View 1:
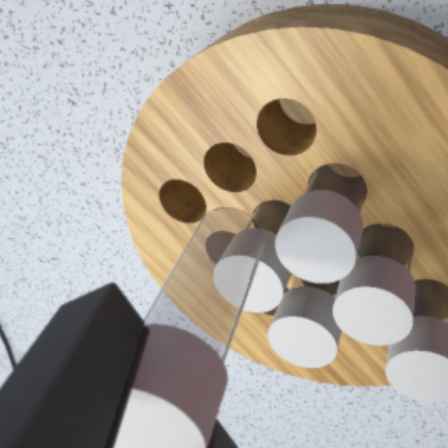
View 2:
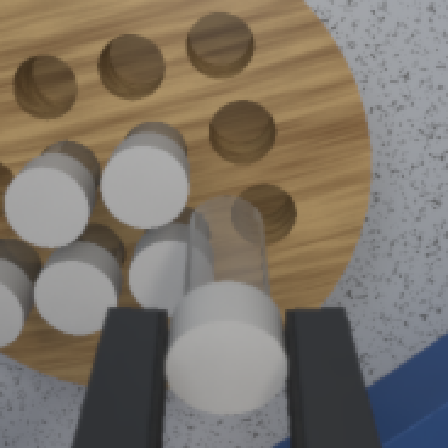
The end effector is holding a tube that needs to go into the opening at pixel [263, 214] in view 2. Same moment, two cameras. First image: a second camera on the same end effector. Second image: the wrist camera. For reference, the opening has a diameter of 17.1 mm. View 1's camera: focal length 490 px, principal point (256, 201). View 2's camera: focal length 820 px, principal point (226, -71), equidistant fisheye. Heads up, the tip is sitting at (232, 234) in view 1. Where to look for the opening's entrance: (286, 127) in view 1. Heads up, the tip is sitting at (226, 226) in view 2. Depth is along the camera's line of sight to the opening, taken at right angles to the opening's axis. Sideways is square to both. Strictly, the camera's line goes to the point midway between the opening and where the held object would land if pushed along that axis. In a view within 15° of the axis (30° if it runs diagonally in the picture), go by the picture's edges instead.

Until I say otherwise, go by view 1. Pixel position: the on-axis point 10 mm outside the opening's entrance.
(275, 143)
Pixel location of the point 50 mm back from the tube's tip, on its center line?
(148, 418)
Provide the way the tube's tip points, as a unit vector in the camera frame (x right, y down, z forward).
[0.21, -0.50, 0.84]
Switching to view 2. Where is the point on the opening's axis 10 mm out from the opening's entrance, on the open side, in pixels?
(265, 228)
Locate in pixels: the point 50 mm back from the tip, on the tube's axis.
(226, 360)
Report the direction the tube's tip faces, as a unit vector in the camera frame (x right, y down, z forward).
[0.00, -0.10, 0.99]
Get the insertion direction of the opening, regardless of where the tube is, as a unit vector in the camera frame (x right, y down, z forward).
[-0.01, 0.01, 1.00]
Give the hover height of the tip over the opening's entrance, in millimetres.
34 mm
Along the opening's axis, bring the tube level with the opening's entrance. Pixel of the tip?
(225, 181)
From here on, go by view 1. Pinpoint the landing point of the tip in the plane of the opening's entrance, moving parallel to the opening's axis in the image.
(273, 168)
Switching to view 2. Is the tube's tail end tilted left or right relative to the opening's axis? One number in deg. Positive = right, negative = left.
-1.2
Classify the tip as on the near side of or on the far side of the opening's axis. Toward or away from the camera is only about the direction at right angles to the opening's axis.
Near side
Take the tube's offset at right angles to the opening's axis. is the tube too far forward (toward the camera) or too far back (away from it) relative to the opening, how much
too far forward, 10 mm
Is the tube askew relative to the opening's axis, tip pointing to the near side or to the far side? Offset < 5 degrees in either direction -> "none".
Near side
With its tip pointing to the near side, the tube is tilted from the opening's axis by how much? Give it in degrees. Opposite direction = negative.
6.3
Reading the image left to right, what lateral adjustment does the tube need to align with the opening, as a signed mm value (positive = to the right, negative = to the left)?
+9 mm
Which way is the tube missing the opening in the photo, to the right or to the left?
It's missing it to the left.
